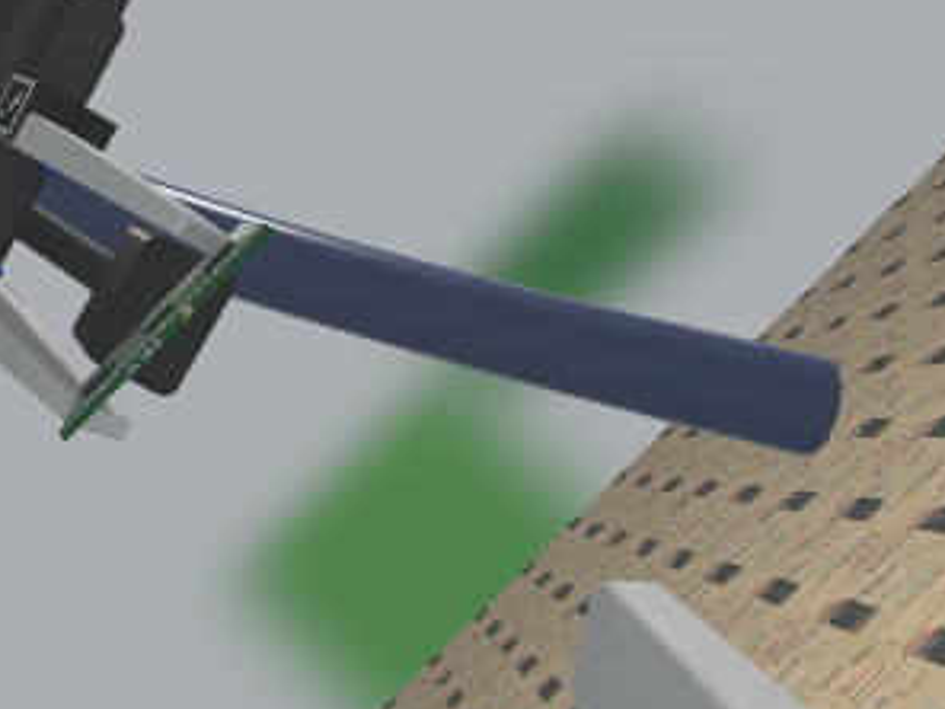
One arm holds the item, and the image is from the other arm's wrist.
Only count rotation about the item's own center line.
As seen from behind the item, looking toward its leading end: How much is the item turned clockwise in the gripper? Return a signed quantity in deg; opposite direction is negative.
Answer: -16
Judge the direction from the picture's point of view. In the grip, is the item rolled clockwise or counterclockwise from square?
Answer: Clockwise
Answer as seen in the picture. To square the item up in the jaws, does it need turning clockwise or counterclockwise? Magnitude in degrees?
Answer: Counterclockwise, 16°
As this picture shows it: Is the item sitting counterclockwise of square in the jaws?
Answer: No
